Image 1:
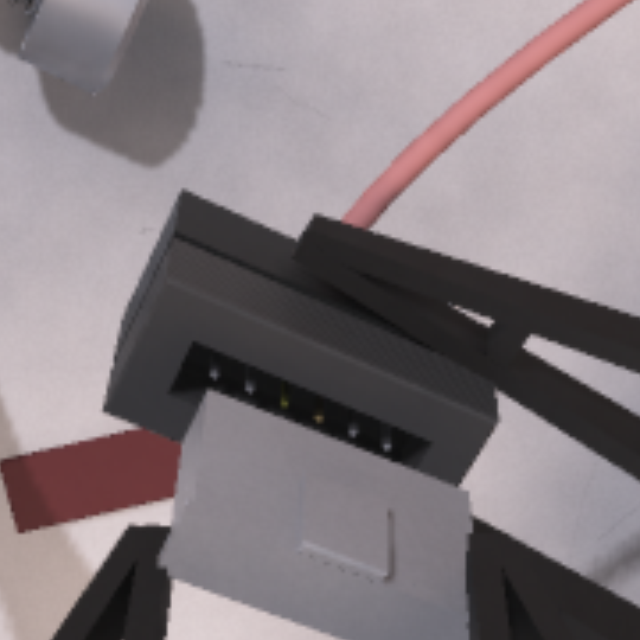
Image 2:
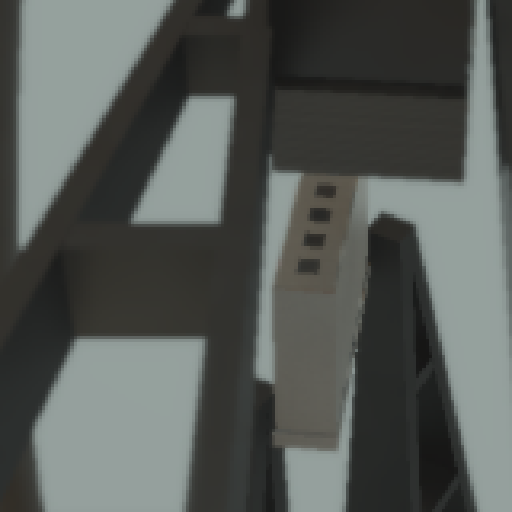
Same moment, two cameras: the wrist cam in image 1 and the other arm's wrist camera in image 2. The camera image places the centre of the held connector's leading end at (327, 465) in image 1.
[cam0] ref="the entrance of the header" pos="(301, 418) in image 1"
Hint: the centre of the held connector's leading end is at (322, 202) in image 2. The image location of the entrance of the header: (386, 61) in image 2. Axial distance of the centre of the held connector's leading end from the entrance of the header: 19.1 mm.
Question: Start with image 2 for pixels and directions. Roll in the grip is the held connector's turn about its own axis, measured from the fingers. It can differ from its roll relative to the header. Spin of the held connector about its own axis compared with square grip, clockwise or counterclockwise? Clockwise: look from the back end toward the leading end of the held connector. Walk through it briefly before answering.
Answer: Across its leading end, its midline runs from (292, 200) to (353, 205)
Square in the fingers, that would run from (296, 193) to (349, 212)
So it's rolled about 23° clockwise
Answer: clockwise
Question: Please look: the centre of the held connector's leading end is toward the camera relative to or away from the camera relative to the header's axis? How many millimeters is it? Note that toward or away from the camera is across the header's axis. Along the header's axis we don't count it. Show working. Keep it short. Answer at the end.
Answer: Image 2: leading end at (322, 202), header at (386, 61)
Image 1: leading end at (327, 465), header at (301, 418)
Let g be the gap along the axis, d the offset away from image 2's camera, and s the offset to the right in image 2
s ≈ -6.8 mm
In image 2 it looks 15.6 mm out along the axis: 0.83 g - 0.56 d - 0.01 s = 15.6
In image 1 it looks 2.8 mm across the axis (right is positive): -0.88 d - 0.48 s = 2.8
Solving: g = 19.1 mm, d = 0.5 mm
Answer: away, 0.5 mm
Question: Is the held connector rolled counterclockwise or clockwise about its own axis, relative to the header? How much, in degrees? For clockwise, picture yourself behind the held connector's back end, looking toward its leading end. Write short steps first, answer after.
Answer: Across its leading end, its midline runs from (292, 200) to (353, 205)
Matched to the header, that would run from (292, 200) to (353, 204)
So it's rolled about 1° counterclockwise
Answer: counterclockwise, 1°
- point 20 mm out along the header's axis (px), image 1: (296, 521)
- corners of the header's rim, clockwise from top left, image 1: (193, 340), (433, 442), (403, 491), (167, 394)
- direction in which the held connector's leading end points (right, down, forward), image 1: [-0.02, -0.60, 0.80]
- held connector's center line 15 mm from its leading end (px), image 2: (323, 306)
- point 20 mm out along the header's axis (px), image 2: (384, 212)
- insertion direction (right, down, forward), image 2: [0.01, -0.87, -0.50]
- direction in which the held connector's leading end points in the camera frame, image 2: [0.01, -0.87, -0.50]
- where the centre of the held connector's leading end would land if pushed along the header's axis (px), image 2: (321, 59)
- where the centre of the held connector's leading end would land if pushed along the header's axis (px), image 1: (329, 370)
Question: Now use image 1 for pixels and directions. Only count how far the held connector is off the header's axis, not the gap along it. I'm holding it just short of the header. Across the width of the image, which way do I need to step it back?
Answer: To the left.
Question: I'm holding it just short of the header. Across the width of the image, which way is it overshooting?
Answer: To the right.
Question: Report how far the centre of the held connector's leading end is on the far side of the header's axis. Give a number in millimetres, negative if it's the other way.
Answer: -6.1
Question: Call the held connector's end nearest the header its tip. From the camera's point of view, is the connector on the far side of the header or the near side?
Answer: The near side
